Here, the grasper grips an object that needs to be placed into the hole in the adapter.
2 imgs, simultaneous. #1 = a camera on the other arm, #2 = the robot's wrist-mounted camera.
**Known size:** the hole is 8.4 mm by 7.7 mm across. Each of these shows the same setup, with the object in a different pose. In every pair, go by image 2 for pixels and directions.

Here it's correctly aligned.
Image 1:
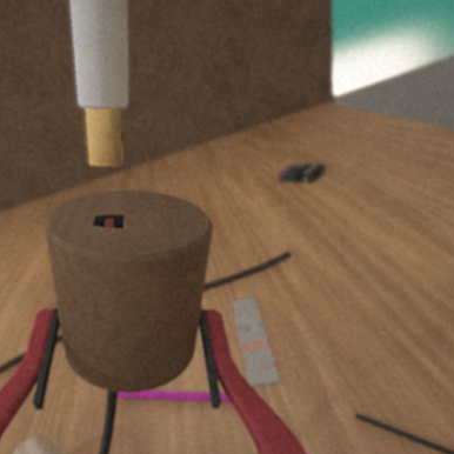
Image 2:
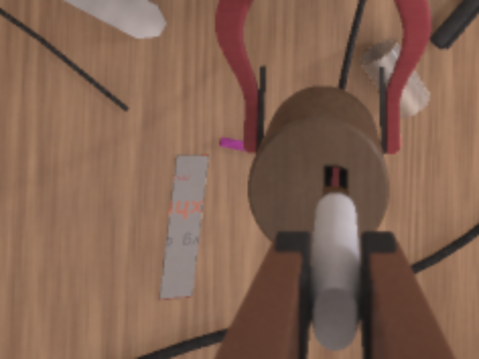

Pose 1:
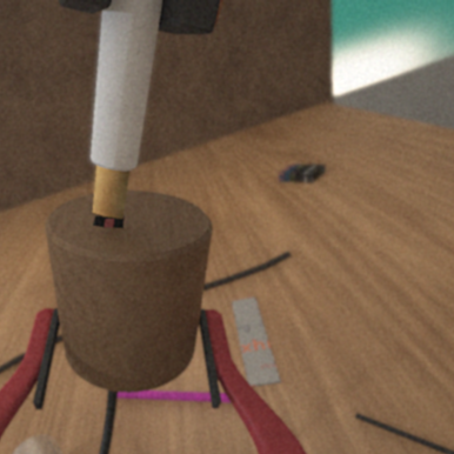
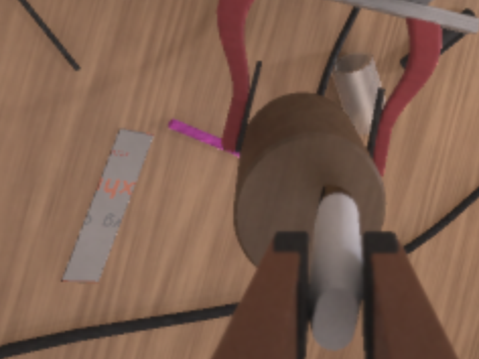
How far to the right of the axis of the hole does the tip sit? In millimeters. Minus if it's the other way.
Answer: 1.1

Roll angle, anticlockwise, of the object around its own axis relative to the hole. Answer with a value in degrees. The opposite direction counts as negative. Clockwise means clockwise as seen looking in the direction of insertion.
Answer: 2

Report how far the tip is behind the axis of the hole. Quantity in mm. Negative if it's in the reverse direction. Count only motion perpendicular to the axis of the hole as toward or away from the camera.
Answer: -2.2
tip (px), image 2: (335, 200)
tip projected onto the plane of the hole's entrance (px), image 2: (334, 194)

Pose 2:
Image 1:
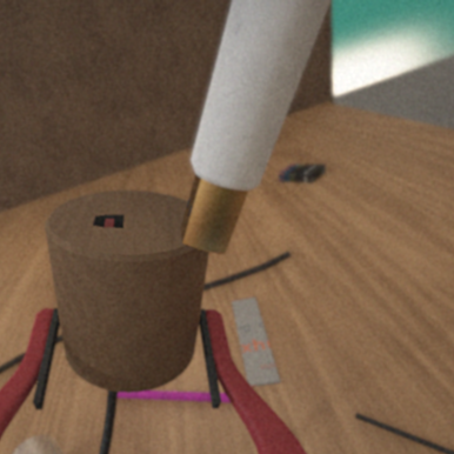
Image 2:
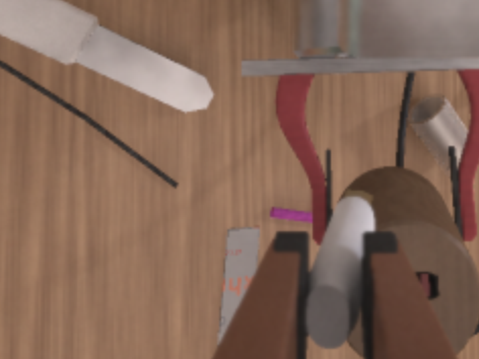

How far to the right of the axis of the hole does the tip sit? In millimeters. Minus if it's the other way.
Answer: -13.4

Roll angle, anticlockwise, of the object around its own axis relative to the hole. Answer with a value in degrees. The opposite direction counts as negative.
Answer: -2

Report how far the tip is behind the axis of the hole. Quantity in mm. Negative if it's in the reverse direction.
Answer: -30.3
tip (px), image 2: (359, 205)
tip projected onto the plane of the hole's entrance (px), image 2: (358, 192)

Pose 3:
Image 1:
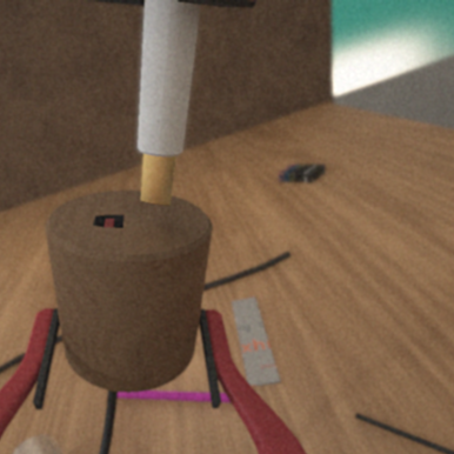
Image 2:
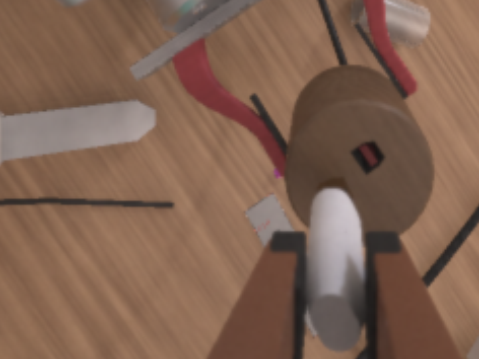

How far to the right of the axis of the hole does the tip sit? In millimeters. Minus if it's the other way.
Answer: -10.7

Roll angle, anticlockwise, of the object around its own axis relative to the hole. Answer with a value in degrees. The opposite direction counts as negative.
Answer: -8

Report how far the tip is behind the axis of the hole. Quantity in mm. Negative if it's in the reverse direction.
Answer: 5.6
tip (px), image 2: (336, 190)
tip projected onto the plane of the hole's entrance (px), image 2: (335, 181)
